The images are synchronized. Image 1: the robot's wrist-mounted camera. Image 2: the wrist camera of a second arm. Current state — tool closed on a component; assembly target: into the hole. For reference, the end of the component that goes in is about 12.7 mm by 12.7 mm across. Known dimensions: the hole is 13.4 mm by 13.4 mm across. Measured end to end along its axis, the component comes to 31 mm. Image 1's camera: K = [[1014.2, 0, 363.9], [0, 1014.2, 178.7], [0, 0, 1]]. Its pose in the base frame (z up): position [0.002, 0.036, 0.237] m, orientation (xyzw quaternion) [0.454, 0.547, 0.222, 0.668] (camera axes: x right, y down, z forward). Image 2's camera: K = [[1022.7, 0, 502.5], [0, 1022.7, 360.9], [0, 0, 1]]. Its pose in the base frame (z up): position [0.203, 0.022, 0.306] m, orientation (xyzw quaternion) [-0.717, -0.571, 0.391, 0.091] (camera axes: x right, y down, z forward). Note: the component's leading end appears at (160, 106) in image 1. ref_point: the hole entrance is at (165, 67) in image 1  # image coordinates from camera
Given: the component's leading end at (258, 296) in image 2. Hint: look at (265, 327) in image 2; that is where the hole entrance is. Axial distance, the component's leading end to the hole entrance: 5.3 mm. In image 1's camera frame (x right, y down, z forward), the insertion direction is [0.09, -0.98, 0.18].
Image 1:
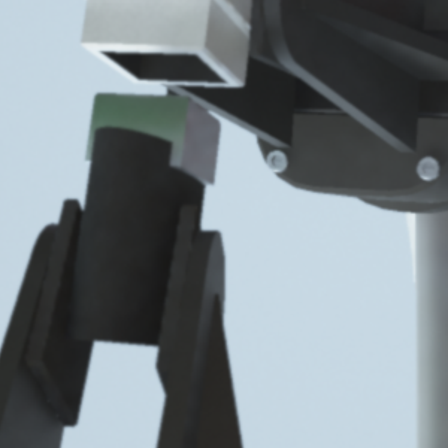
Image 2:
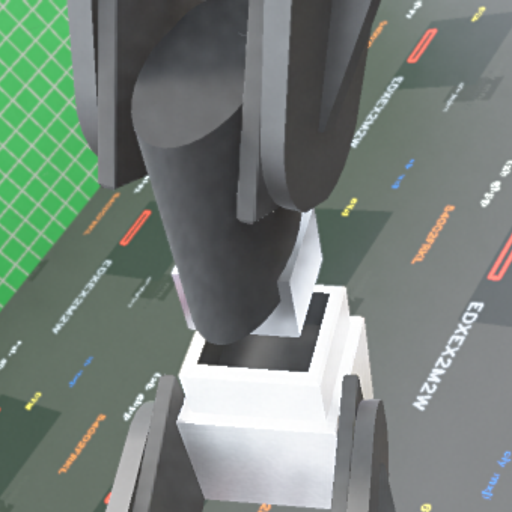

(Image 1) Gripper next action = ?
It's lined up and straight, so guide it straight in.

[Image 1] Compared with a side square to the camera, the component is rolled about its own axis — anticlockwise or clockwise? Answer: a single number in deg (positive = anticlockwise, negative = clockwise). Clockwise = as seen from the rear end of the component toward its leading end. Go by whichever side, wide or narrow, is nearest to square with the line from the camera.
24

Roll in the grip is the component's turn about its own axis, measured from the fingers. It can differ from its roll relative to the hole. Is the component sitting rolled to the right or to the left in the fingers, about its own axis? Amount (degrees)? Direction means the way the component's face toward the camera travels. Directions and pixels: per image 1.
Left, 11°

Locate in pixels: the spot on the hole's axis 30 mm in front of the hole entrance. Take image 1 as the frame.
(136, 293)

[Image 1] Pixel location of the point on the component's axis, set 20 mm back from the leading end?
(140, 257)

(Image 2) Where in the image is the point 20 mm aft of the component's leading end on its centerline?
(227, 157)

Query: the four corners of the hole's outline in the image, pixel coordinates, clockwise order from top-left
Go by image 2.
(225, 285), (330, 292), (308, 373), (195, 364)

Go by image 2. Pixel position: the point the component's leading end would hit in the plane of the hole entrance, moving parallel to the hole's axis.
(265, 327)

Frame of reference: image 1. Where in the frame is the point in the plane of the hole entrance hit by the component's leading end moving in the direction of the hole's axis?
(165, 67)

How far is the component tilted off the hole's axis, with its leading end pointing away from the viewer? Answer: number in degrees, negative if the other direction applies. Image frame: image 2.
0
